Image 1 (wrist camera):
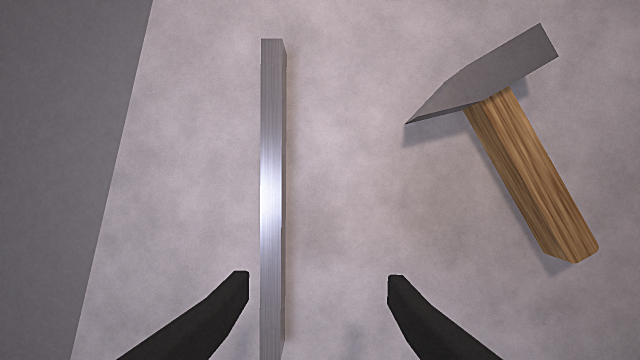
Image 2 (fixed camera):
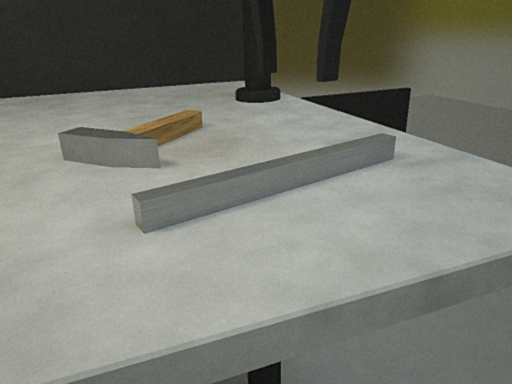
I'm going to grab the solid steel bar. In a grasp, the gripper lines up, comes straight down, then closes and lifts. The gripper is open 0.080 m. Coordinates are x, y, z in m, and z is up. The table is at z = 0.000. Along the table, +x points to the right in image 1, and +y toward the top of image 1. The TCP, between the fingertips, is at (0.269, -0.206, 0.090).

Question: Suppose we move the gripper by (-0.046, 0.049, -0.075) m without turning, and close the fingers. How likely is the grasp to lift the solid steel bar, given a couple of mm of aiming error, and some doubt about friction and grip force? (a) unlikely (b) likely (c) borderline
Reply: b
